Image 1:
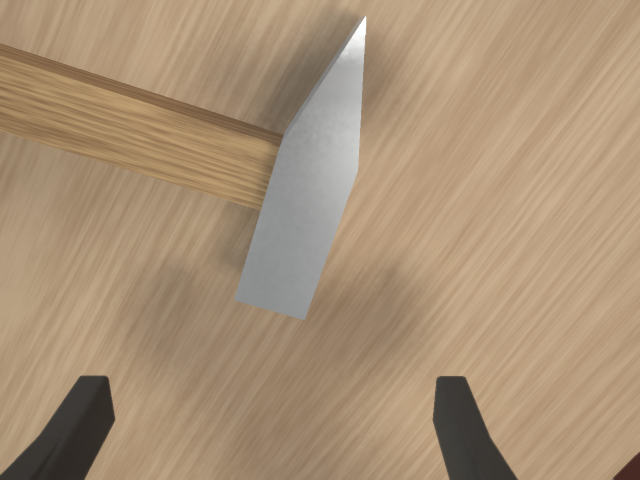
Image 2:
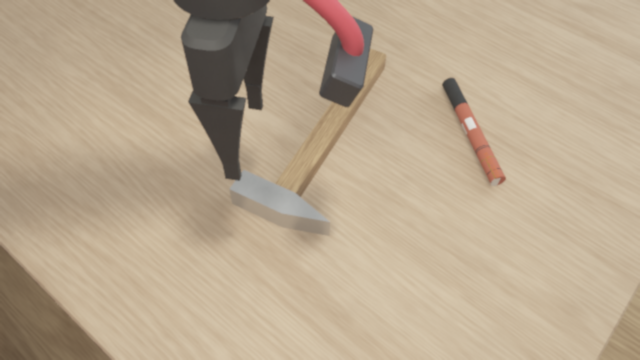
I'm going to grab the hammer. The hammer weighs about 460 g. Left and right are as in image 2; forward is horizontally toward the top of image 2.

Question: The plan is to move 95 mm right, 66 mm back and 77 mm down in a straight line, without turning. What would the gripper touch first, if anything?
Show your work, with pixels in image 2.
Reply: Path of the gripper's tip: (245, 140) to (354, 255)
Height above the table: 97 mm to 19 mm
Nothing is in the way.
Answer: Nothing
